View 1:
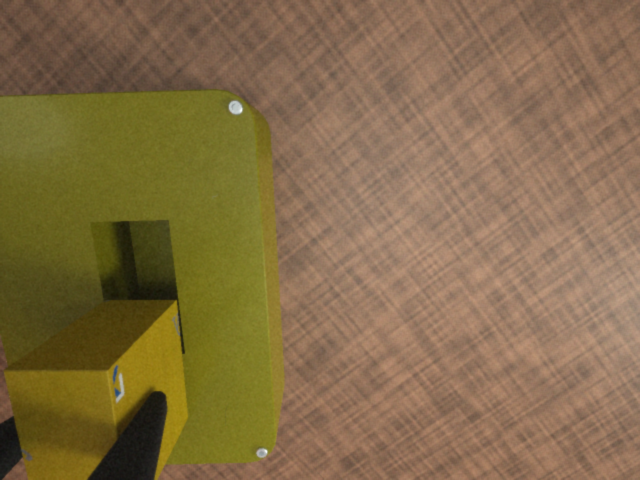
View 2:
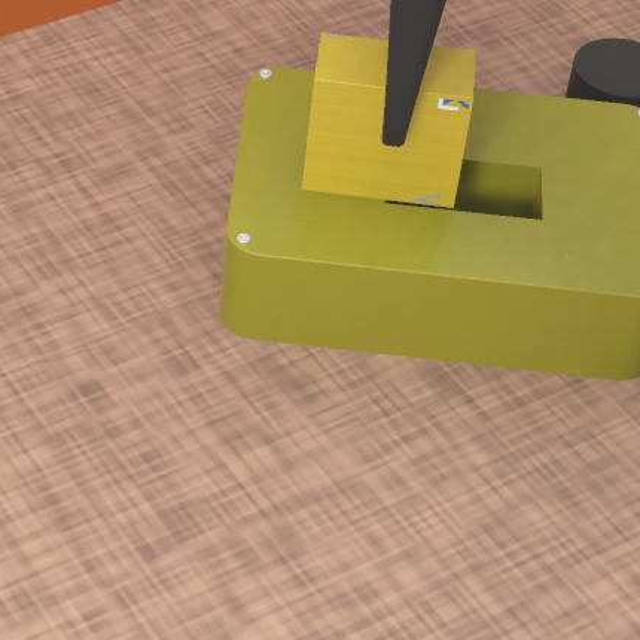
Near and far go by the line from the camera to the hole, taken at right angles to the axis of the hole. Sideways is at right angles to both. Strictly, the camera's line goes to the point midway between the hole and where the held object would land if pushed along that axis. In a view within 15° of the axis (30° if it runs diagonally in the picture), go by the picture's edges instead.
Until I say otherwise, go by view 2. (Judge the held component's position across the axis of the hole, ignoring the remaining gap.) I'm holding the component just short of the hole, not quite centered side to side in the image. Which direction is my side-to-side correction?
Rightward.

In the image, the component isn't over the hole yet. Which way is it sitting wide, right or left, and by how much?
Left, 25.5 mm

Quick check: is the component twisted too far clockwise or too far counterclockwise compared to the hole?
clockwise

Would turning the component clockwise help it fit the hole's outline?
No.

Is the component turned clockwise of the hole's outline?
Yes.
